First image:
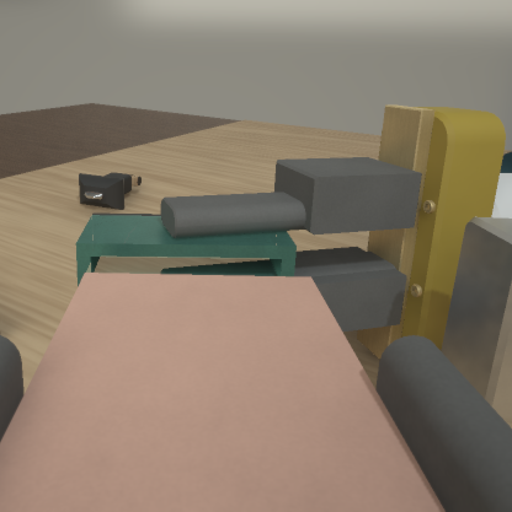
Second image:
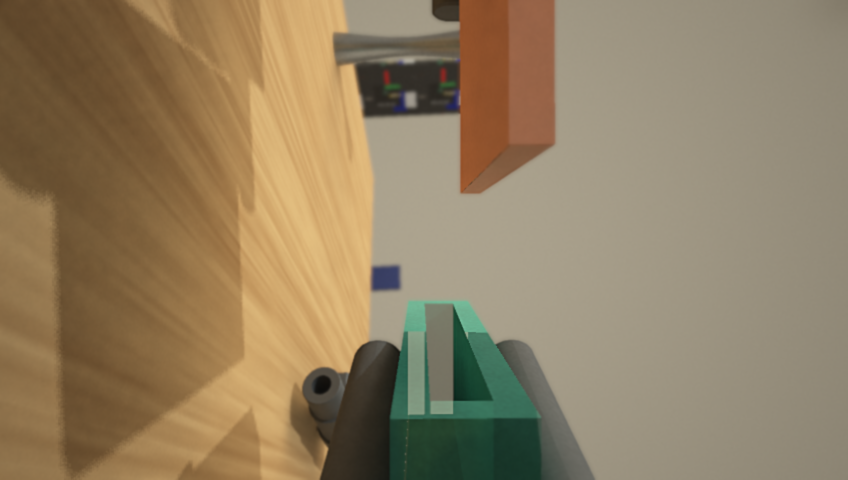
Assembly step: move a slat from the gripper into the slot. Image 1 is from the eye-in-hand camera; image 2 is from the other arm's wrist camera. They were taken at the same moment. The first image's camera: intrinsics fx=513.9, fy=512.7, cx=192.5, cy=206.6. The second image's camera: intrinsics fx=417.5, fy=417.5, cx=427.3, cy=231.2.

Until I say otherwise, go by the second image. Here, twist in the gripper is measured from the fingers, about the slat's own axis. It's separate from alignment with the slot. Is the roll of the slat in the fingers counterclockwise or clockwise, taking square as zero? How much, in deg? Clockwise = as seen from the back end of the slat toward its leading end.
0 degrees

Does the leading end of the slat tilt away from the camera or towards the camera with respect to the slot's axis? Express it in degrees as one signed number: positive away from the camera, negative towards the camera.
-1

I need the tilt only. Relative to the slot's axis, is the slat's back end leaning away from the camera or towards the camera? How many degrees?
away, 1 degree

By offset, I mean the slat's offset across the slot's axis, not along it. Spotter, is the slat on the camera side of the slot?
Yes

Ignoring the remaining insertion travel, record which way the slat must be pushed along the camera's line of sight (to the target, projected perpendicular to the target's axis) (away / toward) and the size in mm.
Away, 1.5 mm

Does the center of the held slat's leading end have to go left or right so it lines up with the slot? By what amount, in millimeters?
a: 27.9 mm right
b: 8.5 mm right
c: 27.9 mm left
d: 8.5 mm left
d

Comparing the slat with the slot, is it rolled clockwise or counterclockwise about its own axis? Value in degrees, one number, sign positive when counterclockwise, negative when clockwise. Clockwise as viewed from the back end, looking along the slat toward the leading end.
0
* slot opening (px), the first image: (186, 268)
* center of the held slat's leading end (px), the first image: (198, 284)
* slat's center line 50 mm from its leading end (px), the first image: (202, 399)
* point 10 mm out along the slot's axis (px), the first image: (187, 281)
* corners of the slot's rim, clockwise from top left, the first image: (90, 256), (281, 258), (280, 280), (91, 278)
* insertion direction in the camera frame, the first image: [-0.03, -0.27, 0.96]
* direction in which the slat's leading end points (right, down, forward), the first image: [-0.01, -0.27, 0.96]
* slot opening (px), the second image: (445, 333)
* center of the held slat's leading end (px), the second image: (489, 178)
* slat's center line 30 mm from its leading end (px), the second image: (489, 24)
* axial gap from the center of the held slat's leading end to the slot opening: 30.7 mm
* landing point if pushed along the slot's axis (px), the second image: (489, 336)
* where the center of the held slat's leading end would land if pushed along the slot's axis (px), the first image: (194, 245)

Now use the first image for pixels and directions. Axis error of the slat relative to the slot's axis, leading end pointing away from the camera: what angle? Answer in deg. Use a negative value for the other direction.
0
